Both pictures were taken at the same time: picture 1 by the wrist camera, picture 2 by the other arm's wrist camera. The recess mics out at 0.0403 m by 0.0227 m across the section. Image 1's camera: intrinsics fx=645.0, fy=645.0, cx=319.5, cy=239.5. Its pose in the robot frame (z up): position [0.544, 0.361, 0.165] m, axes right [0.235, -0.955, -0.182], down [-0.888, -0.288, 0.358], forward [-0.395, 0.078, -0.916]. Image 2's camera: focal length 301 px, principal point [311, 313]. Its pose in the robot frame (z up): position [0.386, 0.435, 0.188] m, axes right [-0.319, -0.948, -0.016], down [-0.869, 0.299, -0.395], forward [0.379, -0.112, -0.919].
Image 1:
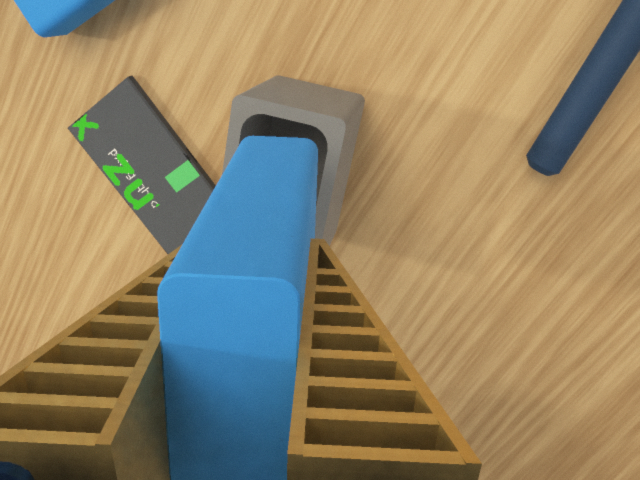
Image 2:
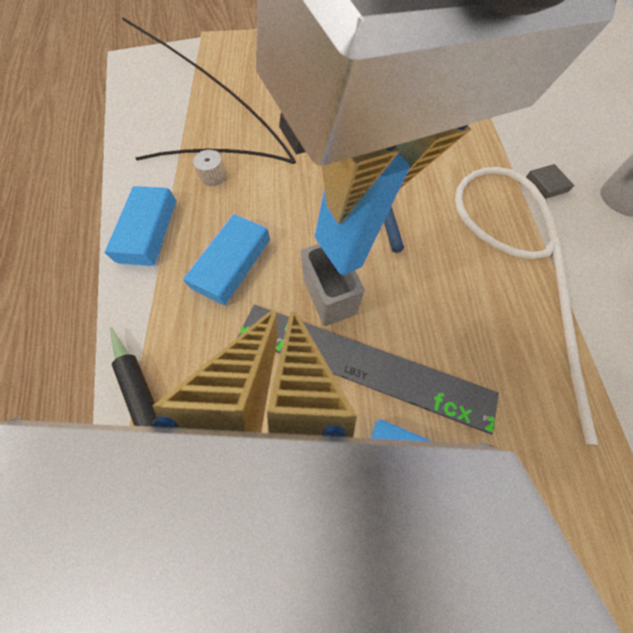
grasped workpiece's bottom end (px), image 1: [277, 210]
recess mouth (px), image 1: [274, 194]
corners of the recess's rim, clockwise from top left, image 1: [244, 109], [331, 130], [302, 273], [222, 253]
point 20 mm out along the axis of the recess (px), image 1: [253, 220]
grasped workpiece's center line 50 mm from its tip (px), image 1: [250, 317]
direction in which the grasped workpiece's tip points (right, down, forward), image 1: [0.03, -0.39, 0.92]
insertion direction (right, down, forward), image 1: [0.18, -0.36, 0.92]
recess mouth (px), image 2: [331, 269]
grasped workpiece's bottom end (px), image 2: [338, 250]
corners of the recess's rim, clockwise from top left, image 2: [305, 252], [335, 242], [359, 288], [327, 299]
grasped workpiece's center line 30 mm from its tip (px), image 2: [349, 216]
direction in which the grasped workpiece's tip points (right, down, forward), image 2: [-0.13, 0.45, 0.89]
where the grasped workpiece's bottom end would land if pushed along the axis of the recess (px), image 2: [336, 264]
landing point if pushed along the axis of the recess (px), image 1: [293, 190]

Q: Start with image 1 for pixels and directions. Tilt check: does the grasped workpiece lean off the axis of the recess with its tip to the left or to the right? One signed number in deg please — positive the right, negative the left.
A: -9

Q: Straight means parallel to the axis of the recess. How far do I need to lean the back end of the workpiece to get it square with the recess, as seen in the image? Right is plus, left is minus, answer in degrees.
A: -9°

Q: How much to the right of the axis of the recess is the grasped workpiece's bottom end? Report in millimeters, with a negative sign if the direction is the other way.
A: 5.1

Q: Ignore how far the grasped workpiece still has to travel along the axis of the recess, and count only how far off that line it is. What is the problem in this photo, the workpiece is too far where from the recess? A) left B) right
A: B

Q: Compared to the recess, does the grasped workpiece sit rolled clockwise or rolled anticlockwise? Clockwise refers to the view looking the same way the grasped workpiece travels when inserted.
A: anticlockwise

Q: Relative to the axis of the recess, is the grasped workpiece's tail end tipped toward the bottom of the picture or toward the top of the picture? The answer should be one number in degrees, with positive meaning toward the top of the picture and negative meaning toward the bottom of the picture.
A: -1

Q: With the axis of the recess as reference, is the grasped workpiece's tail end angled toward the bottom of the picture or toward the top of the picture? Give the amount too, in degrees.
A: down, 1 deg

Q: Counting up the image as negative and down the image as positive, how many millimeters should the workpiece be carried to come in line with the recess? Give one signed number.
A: +1.5 mm

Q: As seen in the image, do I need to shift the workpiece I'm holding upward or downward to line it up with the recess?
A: downward

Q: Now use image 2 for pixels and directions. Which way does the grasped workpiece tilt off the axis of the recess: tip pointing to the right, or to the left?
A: left

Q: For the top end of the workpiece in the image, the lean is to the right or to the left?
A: right
